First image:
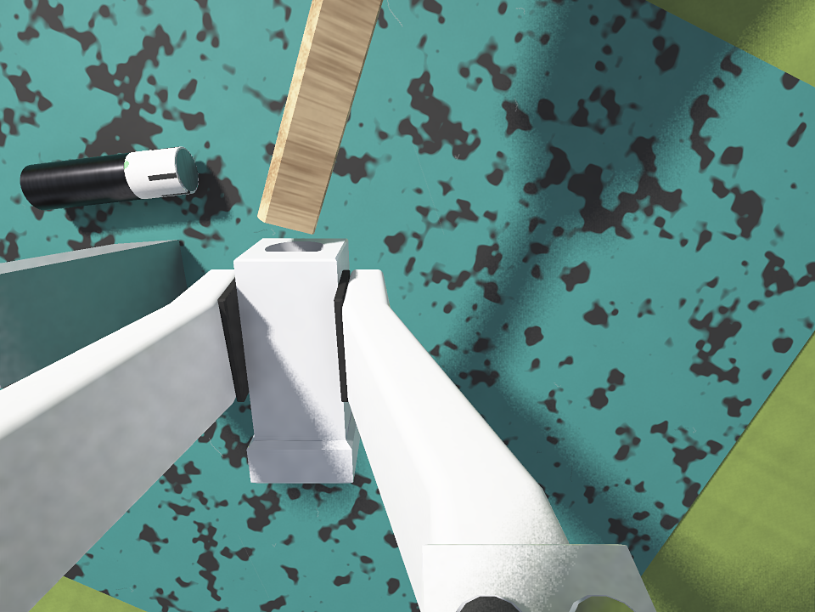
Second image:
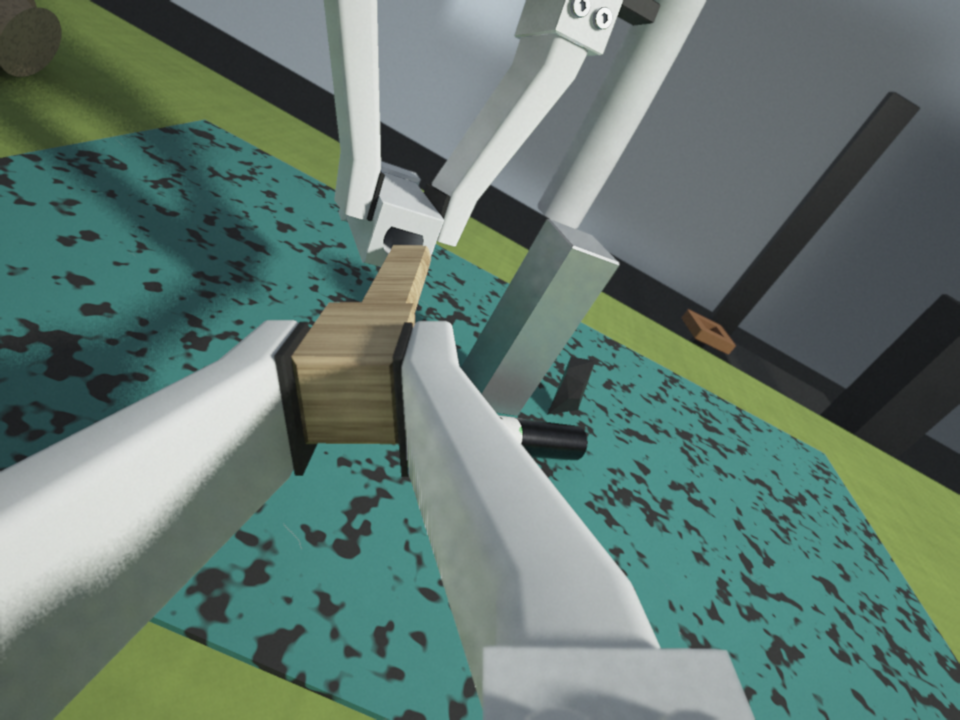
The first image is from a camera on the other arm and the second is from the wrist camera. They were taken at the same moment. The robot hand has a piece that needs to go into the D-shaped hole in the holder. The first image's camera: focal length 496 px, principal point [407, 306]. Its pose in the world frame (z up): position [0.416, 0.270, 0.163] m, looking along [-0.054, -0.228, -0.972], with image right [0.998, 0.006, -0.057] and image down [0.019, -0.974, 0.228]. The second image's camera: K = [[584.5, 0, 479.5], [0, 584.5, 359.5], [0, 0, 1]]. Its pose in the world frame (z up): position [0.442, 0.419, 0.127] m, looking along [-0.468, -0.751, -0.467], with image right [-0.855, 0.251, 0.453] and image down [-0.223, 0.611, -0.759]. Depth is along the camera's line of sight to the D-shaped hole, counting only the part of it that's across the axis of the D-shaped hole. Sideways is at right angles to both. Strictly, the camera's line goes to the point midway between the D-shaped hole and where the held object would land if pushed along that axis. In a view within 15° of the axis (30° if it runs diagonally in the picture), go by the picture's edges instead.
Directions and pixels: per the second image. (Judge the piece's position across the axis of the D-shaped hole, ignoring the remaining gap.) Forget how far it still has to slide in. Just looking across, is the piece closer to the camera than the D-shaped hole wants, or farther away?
farther away
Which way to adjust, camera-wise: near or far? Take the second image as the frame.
Near.
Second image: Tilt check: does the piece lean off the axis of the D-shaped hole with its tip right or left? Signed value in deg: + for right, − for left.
14
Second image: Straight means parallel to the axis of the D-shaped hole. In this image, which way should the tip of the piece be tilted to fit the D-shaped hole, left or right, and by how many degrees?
Left, 14 degrees
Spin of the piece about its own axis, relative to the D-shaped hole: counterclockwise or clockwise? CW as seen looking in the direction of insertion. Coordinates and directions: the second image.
counterclockwise
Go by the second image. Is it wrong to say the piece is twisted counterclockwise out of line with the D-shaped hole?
No
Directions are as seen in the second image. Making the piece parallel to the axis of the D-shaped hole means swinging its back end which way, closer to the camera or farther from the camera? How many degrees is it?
14° farther
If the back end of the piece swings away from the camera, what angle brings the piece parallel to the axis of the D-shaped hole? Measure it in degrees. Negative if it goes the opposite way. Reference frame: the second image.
14
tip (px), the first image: [286, 223]
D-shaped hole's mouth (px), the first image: [295, 247]
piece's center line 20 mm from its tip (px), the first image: [312, 129]
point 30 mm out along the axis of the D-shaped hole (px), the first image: [283, 91]
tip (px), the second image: [410, 256]
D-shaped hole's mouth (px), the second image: [403, 241]
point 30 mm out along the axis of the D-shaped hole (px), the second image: [426, 283]
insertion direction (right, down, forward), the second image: [-0.30, -0.52, 0.80]
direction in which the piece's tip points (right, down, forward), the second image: [0.02, -0.44, 0.90]
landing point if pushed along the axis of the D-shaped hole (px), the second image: [407, 251]
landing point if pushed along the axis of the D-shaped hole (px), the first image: [288, 244]
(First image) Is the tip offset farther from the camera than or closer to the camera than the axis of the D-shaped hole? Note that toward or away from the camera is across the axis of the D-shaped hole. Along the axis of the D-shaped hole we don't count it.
farther
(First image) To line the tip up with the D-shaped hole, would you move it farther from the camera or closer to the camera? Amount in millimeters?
2.9 mm closer
